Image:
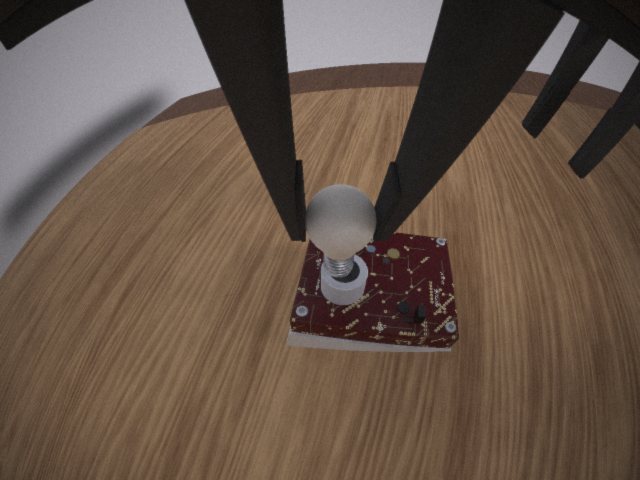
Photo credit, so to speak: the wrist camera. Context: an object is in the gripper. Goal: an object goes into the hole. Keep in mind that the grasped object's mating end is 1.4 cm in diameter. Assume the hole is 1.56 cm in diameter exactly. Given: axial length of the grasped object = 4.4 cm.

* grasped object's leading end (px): (338, 265)
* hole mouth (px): (344, 269)
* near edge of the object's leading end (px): (337, 277)
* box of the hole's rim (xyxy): [329, 257, 359, 282]
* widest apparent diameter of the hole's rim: 31 px
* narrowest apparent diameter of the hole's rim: 25 px
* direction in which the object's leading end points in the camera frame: [0.02, 0.64, 0.76]

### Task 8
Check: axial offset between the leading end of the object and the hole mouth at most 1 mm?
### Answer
no
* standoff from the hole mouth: 9.0 mm
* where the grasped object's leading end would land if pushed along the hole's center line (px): (337, 276)
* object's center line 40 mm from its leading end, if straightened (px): (343, 200)

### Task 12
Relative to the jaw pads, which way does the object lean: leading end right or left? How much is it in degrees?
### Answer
right, 1°

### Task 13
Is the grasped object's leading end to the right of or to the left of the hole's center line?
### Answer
left

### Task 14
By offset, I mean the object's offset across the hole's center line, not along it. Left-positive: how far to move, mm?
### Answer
-3.2 mm

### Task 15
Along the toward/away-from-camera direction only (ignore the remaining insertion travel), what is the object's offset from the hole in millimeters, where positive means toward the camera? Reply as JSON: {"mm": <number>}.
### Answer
{"mm": 4.7}

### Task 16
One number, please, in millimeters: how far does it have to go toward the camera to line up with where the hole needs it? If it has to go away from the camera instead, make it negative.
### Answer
-4.7 mm

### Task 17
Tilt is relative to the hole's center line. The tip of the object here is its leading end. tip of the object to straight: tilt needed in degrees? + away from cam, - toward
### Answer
-2°

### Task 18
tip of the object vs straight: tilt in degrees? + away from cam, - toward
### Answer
+2°

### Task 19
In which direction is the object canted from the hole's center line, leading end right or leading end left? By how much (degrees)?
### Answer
right, 1°
